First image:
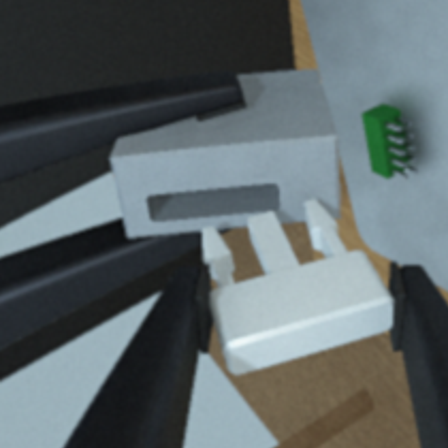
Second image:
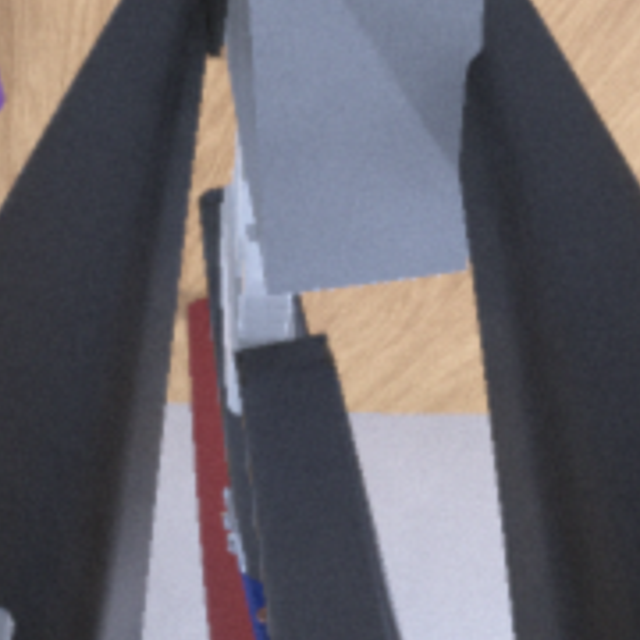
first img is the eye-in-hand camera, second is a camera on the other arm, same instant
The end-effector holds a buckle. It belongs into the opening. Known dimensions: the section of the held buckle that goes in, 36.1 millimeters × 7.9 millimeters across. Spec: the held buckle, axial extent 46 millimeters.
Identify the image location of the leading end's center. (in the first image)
(261,225)
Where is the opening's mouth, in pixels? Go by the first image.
(213,202)
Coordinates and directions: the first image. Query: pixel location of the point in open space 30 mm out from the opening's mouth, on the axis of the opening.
(208,263)
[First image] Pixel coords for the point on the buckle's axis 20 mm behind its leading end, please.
(281,268)
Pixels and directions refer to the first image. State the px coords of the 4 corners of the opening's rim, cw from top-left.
(145,195), (278,182), (280,210), (150,222)
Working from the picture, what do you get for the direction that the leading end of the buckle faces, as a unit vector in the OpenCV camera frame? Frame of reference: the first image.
[-0.29, -0.61, 0.74]
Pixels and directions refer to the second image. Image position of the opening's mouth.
(310,176)
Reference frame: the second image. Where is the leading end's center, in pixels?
(266,162)
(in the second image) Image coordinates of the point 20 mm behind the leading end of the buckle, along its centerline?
(260,240)
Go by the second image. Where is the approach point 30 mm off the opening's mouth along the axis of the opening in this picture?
(315,323)
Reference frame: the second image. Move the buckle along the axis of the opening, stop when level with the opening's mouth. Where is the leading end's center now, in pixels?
(265,131)
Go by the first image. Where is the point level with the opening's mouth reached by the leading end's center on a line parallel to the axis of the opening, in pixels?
(261,214)
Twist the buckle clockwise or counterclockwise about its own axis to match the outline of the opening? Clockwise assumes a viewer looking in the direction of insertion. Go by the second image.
Clockwise
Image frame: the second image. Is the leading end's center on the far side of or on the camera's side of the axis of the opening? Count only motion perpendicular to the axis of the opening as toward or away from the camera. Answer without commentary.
Far side
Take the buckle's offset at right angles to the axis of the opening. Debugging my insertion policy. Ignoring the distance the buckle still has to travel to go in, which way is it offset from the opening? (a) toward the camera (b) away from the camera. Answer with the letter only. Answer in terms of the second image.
b
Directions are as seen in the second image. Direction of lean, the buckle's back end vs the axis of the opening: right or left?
Left
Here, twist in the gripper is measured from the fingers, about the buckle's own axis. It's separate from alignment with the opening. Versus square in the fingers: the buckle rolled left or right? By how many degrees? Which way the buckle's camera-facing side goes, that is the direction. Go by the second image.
6° left
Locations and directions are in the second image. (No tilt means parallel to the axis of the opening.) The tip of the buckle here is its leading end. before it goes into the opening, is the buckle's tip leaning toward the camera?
yes
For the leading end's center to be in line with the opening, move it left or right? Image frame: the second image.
Right
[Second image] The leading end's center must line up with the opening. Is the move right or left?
Right
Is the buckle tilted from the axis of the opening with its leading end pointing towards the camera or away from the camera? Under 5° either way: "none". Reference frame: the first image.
none
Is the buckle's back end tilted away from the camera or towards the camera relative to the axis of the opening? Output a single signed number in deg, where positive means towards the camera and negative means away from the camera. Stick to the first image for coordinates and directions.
-3
